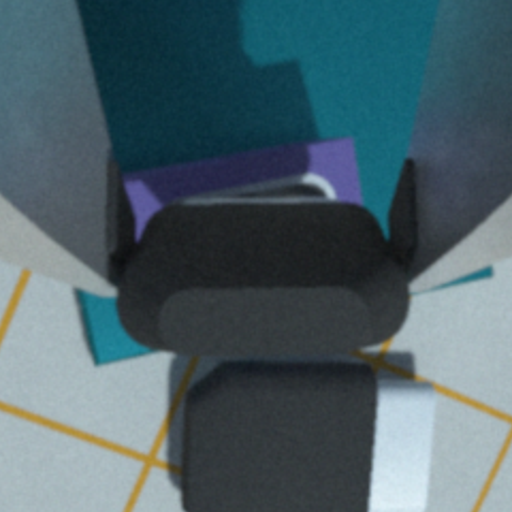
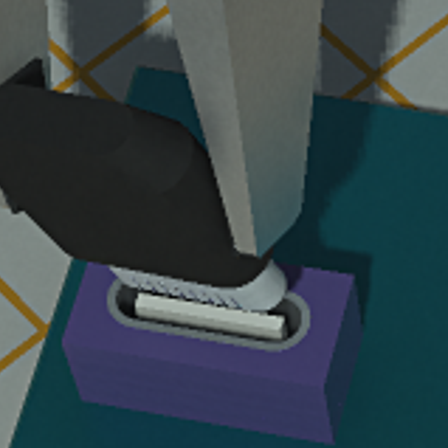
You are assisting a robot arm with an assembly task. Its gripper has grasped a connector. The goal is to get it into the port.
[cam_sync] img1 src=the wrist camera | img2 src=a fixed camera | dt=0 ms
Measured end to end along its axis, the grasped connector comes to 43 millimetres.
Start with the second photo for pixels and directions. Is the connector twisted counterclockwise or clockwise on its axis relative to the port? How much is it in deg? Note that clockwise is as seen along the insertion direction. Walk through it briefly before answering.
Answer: Across its tip, its midline runs from (192, 299) to (210, 254)
Matched to the port, that would run from (196, 300) to (207, 254)
So it's rolled about 8° clockwise
=> clockwise, 8°

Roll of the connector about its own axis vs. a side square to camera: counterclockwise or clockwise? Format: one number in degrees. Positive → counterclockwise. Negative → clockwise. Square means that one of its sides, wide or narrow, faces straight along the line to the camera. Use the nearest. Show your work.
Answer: Across its tip, its midline runs from (192, 299) to (210, 254)
Square to the camera, that would run from (183, 294) to (220, 260)
So it's rolled about 30° counterclockwise
=> 30

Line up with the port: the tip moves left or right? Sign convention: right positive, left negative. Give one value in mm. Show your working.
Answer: Tip at (201, 277), port at (208, 308)
Gap along the axis ≈ 8.2 mm
Pushed straight in, it lands at (209, 308)
Its miss has a component of 1.1 px right
Scale that way ≈ 7.68 px/mm
Offset = 1.1 / 7.68 = 0.1 mm
=> -0.1
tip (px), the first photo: (262, 221)
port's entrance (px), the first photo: (248, 217)
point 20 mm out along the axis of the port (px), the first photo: (282, 227)
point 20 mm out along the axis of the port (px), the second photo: (188, 229)
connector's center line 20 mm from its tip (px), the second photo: (137, 207)
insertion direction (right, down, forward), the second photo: [0.03, 0.51, 0.86]
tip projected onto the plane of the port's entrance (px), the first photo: (249, 217)
